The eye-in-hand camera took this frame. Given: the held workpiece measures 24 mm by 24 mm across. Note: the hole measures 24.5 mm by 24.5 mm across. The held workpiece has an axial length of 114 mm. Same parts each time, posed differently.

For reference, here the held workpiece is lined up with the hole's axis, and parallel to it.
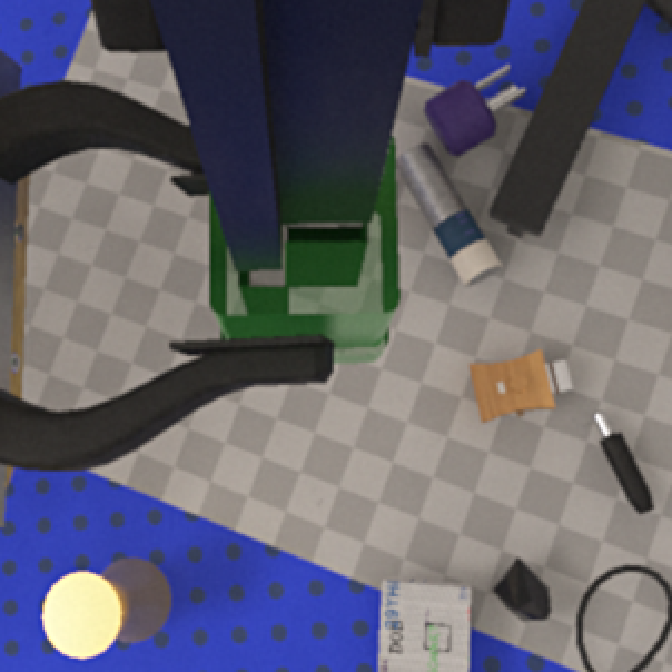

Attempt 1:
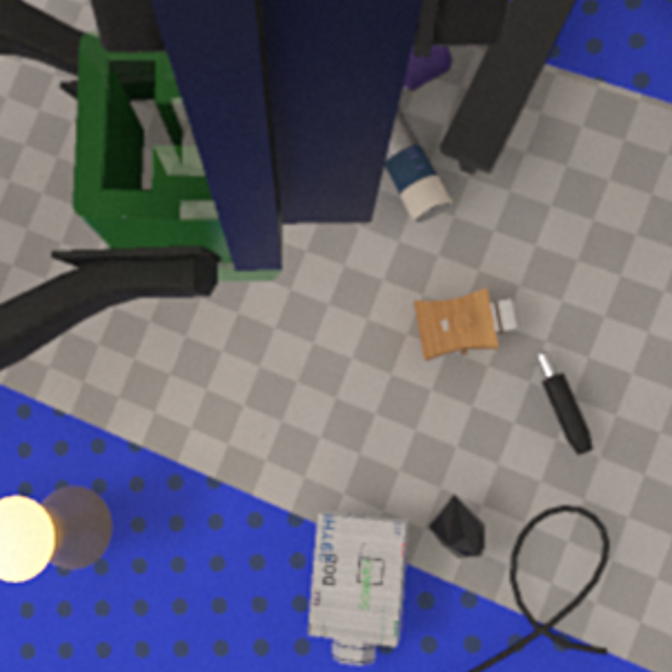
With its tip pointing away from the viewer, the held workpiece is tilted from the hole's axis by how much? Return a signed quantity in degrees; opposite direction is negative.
-3
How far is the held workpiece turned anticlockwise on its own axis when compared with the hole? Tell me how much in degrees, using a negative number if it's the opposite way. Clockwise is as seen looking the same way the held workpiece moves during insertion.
2
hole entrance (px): (172, 123)
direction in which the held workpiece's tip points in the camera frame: [0.03, 0.19, 0.98]

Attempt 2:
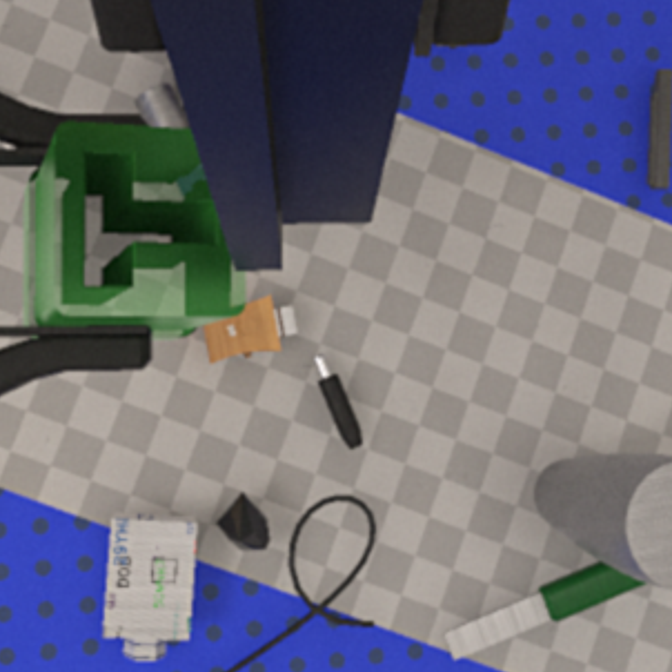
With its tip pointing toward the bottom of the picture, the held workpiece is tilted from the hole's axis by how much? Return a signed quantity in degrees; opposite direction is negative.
6
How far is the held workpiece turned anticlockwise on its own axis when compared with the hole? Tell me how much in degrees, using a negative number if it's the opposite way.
-1
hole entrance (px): (152, 220)
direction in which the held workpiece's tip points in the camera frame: [0.03, 0.19, 0.98]

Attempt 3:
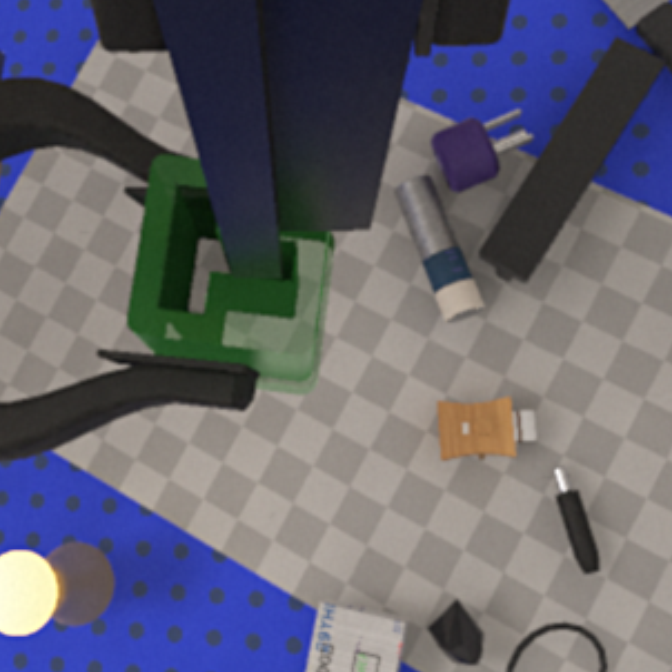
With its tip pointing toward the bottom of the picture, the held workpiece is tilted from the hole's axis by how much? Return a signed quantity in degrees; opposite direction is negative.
1
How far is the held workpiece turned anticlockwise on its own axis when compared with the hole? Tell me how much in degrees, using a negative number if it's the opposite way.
8
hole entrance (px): (230, 252)
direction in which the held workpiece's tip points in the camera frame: [0.03, 0.21, 0.98]

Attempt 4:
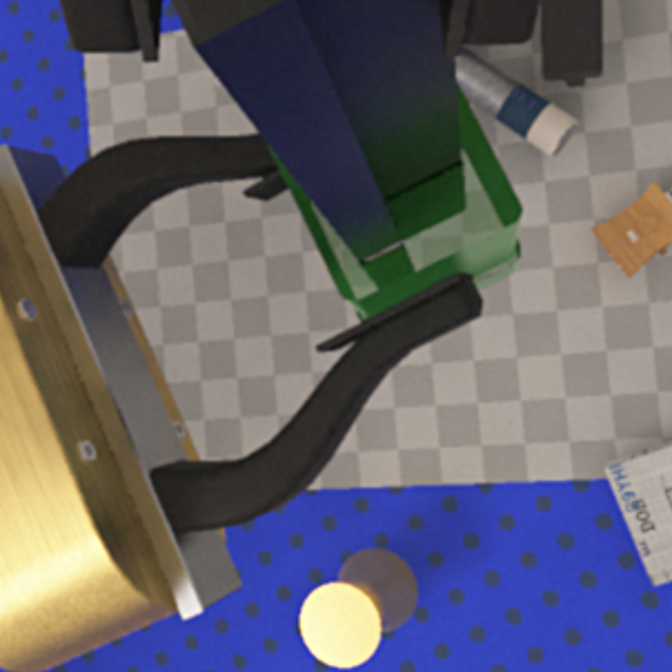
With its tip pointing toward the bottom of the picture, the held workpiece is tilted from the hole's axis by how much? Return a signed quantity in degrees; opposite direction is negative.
0
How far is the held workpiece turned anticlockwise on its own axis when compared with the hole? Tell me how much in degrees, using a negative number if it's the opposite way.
0
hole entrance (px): (391, 174)
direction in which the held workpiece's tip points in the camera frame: [0.19, 0.11, 0.98]

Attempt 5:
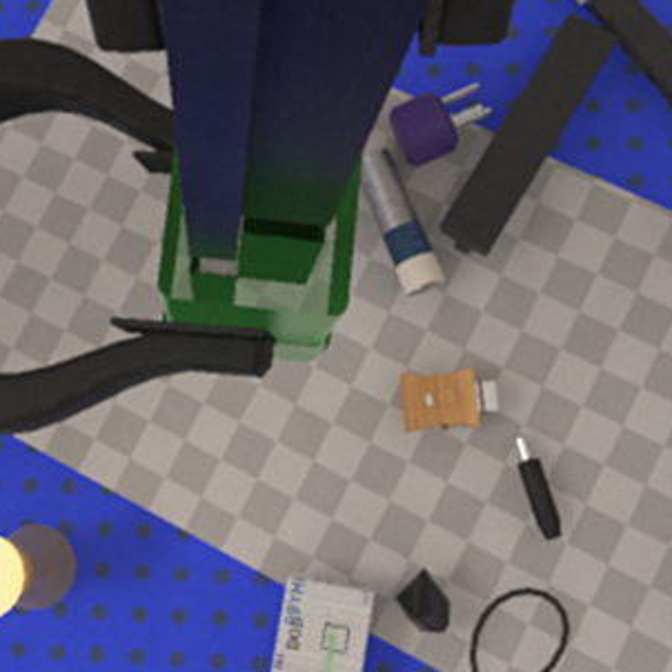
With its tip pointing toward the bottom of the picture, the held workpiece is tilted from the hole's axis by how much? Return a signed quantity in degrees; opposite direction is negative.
0
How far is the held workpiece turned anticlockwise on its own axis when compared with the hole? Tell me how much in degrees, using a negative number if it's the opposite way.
0
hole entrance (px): (262, 213)
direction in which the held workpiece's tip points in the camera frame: [-0.05, 0.17, 0.98]

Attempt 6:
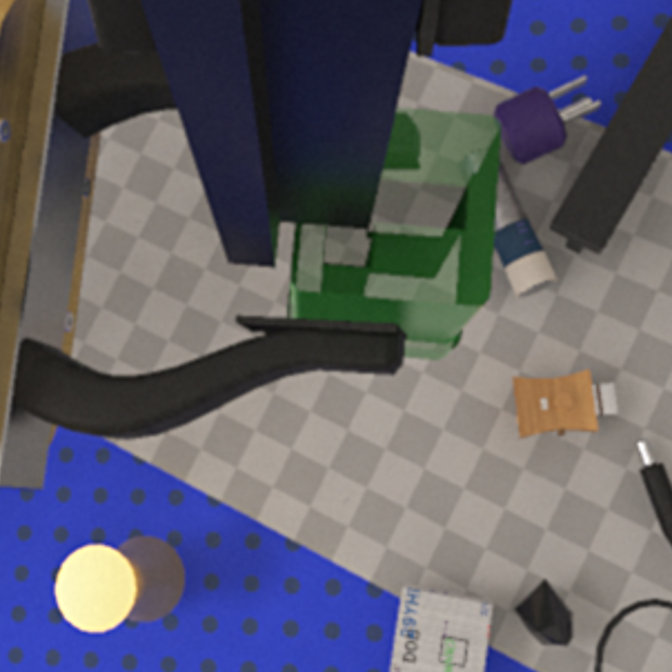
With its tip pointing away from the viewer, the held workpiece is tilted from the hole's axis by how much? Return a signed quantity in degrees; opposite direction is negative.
0
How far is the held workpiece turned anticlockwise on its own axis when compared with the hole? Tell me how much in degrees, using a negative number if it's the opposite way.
0
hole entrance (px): (396, 201)
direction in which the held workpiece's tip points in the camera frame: [0.03, 0.19, 0.98]
